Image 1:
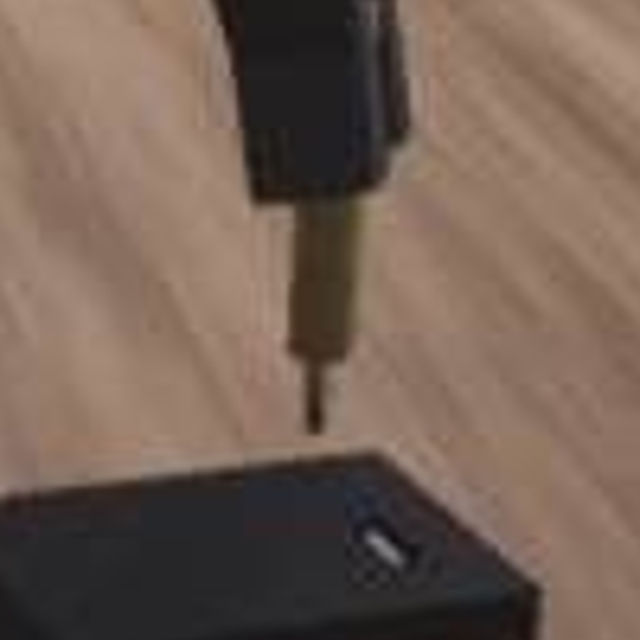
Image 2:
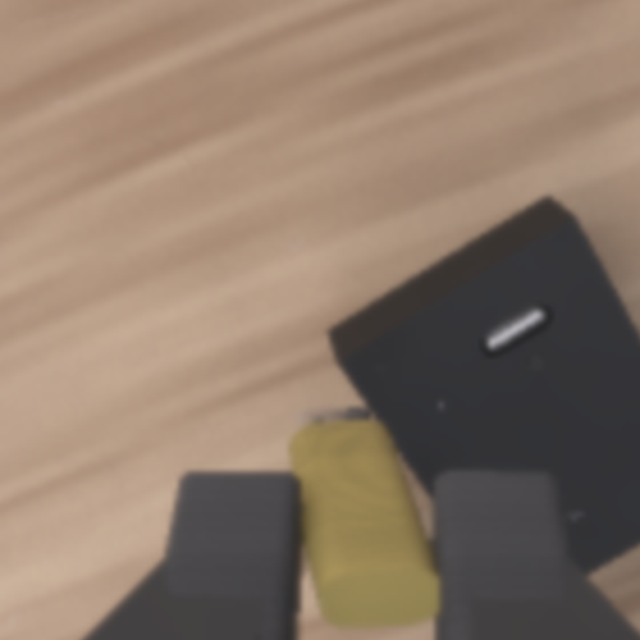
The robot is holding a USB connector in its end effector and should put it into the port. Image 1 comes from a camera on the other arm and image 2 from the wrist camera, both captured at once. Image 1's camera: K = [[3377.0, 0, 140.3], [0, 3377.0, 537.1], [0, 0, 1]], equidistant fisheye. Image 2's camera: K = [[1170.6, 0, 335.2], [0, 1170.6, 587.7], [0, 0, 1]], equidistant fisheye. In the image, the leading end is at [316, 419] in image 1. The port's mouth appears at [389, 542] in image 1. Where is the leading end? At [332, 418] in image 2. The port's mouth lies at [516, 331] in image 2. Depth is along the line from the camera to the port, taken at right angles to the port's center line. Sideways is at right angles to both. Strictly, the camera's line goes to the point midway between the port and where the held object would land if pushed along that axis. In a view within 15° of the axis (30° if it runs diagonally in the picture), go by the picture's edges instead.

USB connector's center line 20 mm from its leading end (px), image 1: [330, 204]
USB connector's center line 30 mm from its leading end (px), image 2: [369, 553]
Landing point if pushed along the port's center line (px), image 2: [330, 411]
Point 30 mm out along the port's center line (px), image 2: [599, 443]
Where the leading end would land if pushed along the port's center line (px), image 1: [315, 439]
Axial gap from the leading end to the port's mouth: 2.0 mm
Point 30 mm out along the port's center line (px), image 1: [414, 198]
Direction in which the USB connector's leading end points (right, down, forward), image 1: [-0.04, 0.91, 0.41]
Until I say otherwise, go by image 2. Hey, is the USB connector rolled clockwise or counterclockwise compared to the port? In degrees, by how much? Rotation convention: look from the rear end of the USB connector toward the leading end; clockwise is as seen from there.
Clockwise, 32°
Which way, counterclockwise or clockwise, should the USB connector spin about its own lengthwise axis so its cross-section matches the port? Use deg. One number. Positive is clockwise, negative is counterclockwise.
-32
